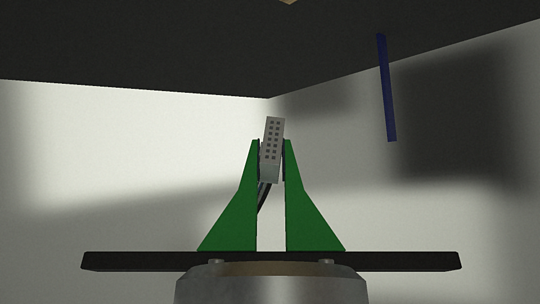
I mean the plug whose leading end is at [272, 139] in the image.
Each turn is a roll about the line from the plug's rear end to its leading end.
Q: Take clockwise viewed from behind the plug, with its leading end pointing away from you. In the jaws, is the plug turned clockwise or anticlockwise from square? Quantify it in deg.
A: 7° anticlockwise
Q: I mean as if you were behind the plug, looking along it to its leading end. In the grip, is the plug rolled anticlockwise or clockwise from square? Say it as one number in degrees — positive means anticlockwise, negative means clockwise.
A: 7
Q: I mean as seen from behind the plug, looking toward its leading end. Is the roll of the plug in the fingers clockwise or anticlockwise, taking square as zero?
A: anticlockwise
